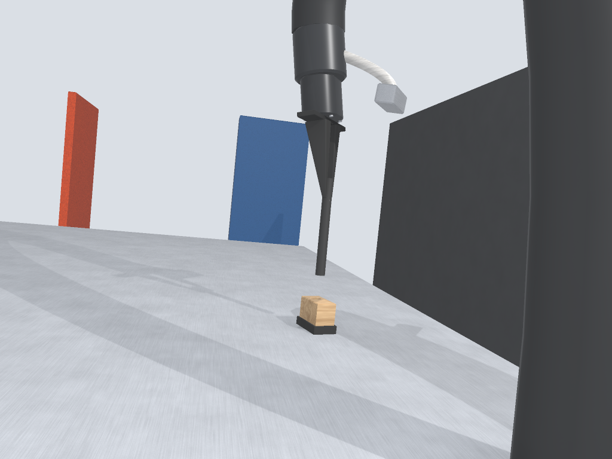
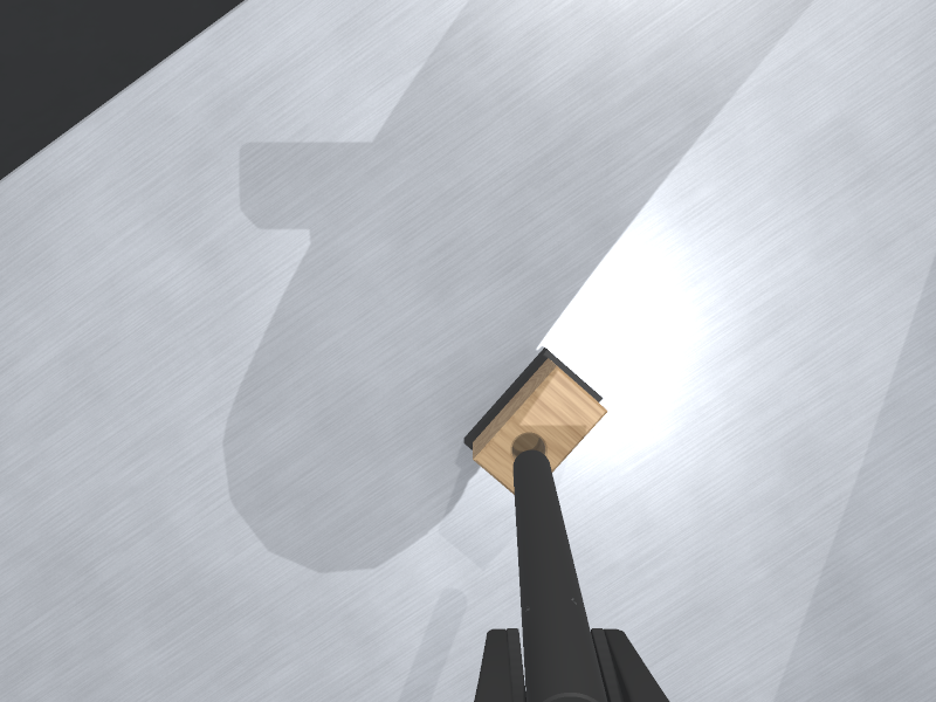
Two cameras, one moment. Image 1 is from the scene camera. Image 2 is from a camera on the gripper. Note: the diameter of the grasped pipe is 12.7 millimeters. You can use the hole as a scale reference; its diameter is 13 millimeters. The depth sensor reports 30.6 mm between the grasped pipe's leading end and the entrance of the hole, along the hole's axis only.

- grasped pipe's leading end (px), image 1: x=320, y=275
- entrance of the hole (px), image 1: x=315, y=298
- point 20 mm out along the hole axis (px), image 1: x=317, y=283
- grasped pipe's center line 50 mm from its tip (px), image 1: x=323, y=237
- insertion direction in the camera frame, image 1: [-0.10, 0.99, 0.05]
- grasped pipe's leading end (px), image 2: x=531, y=468
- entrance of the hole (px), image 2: x=528, y=450
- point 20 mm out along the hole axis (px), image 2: x=533, y=465
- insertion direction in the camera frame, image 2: [0.00, -0.10, 0.99]
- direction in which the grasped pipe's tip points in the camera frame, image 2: [0.05, -0.13, 0.99]
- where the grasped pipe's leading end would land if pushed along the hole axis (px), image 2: x=524, y=445
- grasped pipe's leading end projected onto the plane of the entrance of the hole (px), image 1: x=317, y=298

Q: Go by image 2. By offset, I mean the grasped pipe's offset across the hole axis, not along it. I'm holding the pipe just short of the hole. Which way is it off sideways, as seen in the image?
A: Left.

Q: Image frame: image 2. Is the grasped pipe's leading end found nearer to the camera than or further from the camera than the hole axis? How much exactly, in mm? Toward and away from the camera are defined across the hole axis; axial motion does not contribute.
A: nearer, 2.5 mm

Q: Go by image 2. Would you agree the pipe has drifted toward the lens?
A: Yes

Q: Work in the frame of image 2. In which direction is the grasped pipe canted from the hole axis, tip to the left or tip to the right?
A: right

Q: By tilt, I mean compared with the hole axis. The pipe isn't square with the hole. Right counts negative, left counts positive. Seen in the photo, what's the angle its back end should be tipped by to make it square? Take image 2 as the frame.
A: -3°
